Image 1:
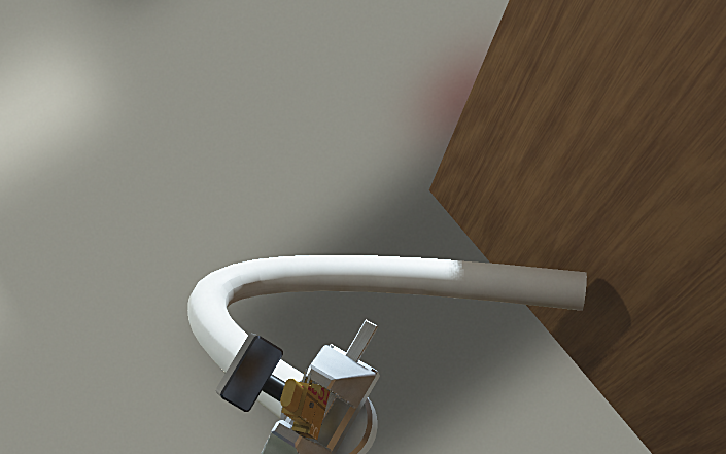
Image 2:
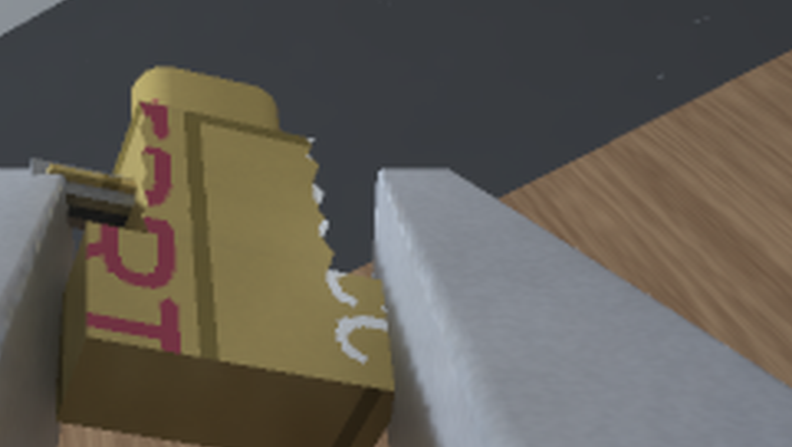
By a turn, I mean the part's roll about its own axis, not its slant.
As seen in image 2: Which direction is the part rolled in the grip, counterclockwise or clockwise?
Clockwise
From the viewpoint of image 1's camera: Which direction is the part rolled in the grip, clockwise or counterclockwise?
Counterclockwise
